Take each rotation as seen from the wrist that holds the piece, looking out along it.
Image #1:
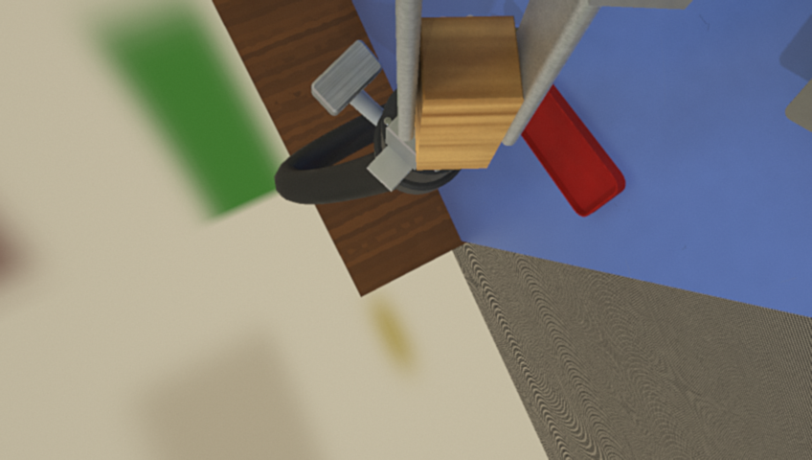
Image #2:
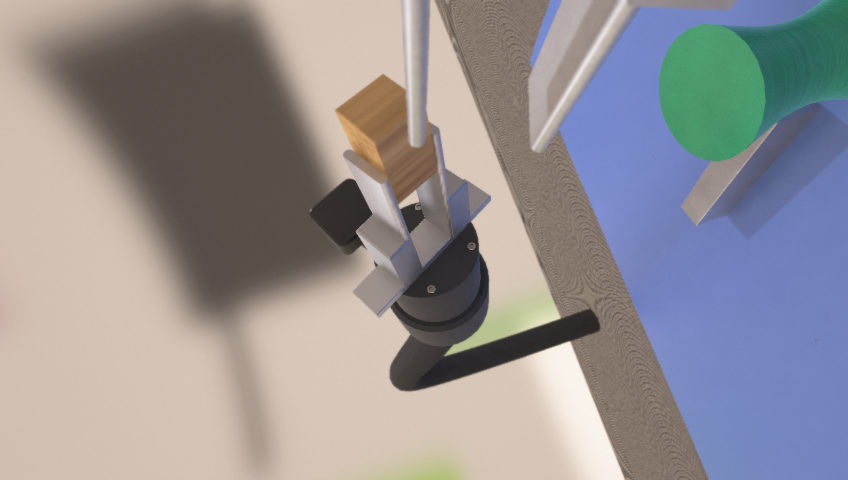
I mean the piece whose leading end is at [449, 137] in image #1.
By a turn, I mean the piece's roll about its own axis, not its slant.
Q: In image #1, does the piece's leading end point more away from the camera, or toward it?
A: Away
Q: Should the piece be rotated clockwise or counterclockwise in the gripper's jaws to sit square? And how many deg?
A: 4° clockwise
